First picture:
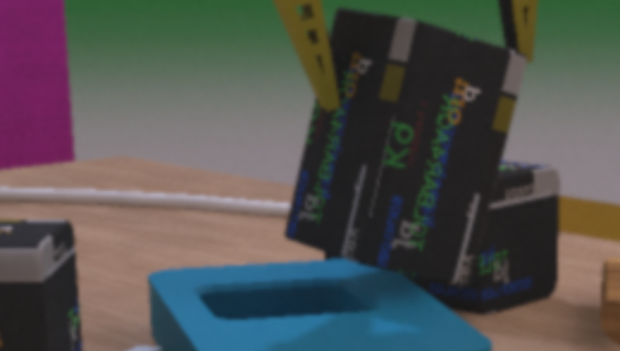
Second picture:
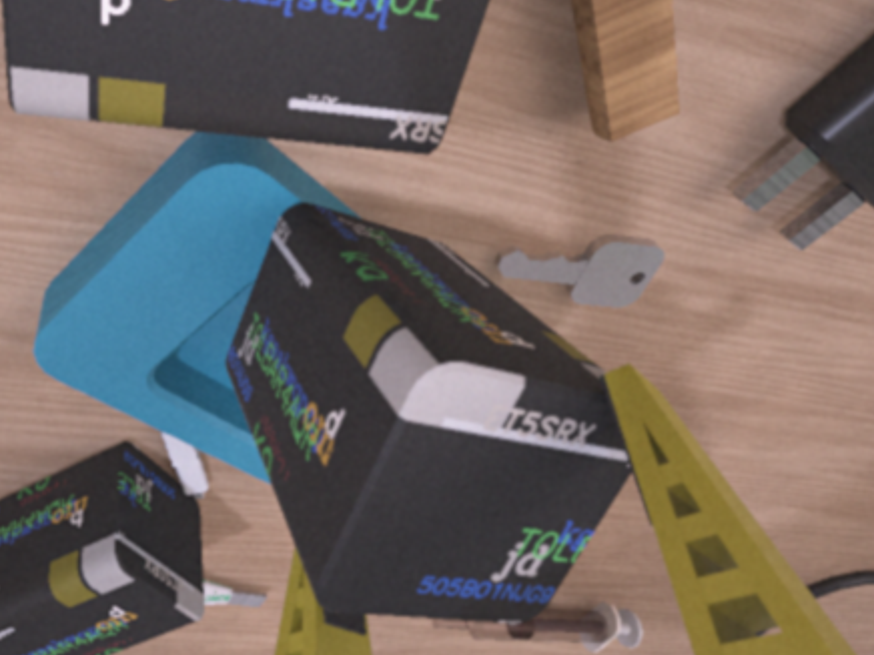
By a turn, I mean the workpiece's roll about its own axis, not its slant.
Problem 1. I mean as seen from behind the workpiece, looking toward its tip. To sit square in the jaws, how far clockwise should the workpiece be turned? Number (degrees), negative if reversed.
22.3
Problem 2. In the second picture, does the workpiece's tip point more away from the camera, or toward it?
away
